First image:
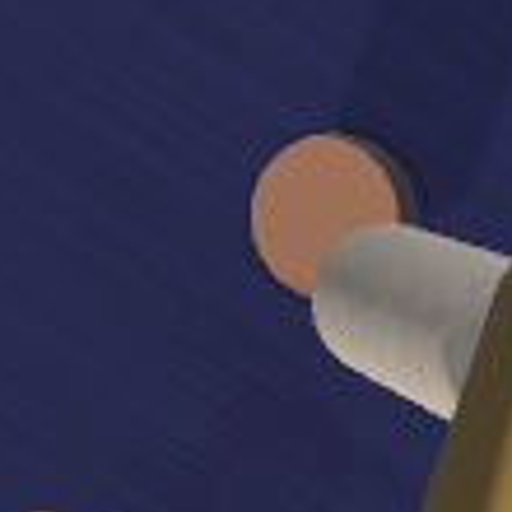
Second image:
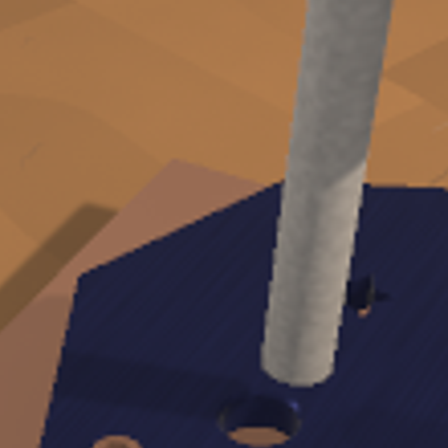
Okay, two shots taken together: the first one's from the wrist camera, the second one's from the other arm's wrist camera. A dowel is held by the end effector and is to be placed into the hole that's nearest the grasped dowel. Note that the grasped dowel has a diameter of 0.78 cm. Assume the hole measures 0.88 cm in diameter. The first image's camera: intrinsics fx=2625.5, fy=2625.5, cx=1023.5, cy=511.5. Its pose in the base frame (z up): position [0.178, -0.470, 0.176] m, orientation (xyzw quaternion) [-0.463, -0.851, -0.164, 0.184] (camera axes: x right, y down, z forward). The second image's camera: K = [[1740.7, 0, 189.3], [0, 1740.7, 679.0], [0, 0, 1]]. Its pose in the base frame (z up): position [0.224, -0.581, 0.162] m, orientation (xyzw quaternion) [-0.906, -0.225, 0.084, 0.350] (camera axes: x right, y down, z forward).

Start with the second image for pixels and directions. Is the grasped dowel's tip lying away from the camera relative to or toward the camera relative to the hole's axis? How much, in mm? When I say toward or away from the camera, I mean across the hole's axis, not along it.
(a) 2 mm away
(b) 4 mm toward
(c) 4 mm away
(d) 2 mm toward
a
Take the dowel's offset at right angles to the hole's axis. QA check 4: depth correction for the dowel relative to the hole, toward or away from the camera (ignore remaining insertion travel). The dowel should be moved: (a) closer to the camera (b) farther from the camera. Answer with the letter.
a
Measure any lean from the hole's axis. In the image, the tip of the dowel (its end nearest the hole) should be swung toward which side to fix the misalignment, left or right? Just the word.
right
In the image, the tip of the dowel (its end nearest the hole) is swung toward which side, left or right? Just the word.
left
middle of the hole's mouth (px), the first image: [339, 218]
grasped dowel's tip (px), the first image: [390, 300]
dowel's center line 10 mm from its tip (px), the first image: [443, 323]
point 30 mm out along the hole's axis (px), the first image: [506, 225]
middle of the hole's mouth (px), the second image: [259, 417]
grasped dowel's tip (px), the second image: [296, 363]
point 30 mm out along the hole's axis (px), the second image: [270, 179]
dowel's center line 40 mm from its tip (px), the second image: [348, 14]
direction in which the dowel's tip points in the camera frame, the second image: [-0.07, 0.67, 0.74]
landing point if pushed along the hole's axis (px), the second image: [293, 409]
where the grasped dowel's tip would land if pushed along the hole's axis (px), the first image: [358, 296]
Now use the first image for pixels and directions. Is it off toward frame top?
No
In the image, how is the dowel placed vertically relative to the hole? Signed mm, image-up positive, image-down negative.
-4 mm
